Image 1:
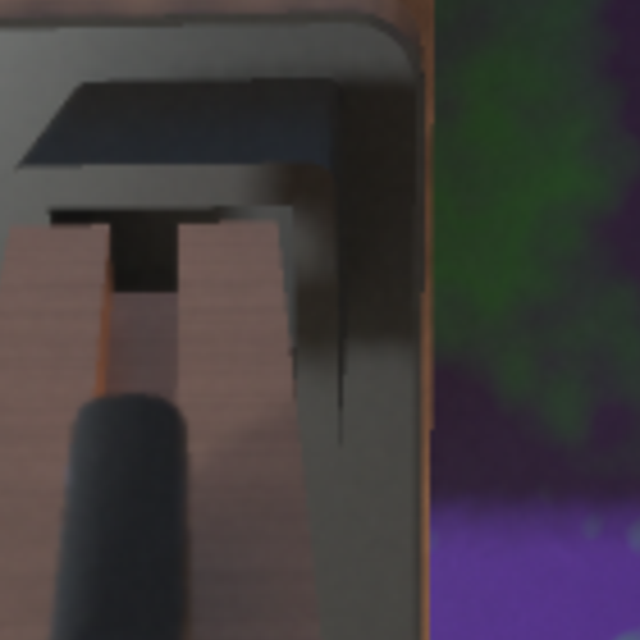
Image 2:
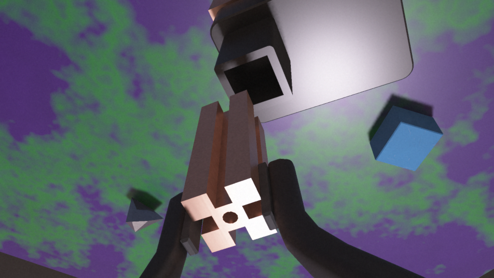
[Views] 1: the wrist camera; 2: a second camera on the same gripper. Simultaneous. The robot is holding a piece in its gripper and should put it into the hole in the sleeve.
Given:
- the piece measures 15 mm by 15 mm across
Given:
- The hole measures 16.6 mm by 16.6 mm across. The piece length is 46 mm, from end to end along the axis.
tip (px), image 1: (148, 344)
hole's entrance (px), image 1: (175, 324)
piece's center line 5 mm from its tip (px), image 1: (146, 383)
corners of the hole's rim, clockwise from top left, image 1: (48, 208), (292, 205), (297, 436), (63, 436)
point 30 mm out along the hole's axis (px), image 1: (120, 490)
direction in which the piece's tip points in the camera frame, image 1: [-0.02, -0.48, 0.88]
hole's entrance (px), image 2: (254, 83)
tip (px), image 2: (233, 118)
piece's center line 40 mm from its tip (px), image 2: (230, 198)
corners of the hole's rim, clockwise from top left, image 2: (223, 71), (267, 55), (283, 94), (242, 108)
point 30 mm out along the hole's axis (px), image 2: (248, 131)
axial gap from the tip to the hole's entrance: 21.3 mm
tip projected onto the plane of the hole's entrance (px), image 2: (239, 86)
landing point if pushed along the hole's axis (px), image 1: (183, 246)
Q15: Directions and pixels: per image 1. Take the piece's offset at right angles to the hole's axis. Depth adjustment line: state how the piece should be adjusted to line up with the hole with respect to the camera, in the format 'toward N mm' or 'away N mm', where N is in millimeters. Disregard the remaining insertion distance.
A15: away 5.5 mm
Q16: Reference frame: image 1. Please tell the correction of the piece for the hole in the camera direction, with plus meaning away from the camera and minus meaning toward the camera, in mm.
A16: +5.5 mm
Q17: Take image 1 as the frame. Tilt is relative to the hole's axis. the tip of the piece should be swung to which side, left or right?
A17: right
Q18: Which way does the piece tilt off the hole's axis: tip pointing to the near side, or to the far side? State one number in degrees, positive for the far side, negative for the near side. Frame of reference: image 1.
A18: -5
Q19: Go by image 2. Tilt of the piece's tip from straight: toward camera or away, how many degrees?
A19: Away, 8°
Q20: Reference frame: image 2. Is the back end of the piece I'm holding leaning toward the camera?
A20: Yes.
